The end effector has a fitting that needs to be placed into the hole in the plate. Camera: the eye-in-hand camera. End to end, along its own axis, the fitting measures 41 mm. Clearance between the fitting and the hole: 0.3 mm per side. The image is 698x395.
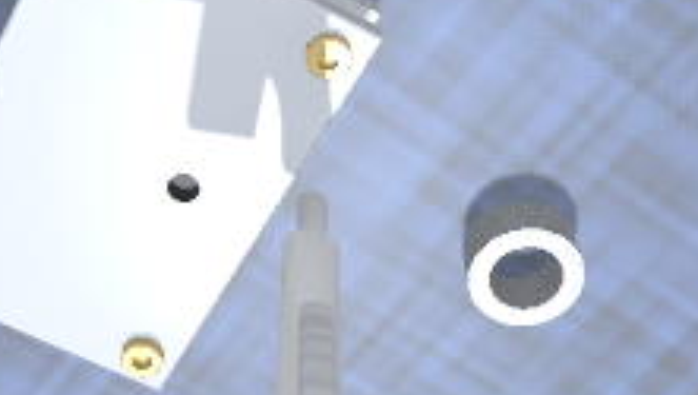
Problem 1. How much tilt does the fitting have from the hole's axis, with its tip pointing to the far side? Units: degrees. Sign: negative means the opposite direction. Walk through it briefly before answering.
Tip at [312, 202]
10 mm back along its center line: [310, 251]
If it were straight, that would be at [312, 240]
The difference has a component of 11.5 px to the far side
At about 6.25 px/mm, that's 11.5 / 6.25 = 1.8 mm
Its rear end leans asin(1.8 / 10) = 10° that way, so its tip points to the near side
Answer: -10

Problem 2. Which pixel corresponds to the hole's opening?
[183, 188]

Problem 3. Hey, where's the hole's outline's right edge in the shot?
[200, 189]

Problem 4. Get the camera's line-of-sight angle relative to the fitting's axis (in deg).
42 deg

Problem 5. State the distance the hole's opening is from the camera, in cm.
18.0 cm

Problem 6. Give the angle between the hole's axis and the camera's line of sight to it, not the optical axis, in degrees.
31 deg

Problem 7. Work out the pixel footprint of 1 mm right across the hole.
7.0

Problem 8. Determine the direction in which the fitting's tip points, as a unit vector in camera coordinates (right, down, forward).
[0.02, -0.60, 0.80]

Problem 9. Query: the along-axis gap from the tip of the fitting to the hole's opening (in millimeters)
2.4 mm

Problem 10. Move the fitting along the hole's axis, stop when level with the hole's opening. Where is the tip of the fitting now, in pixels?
[311, 193]
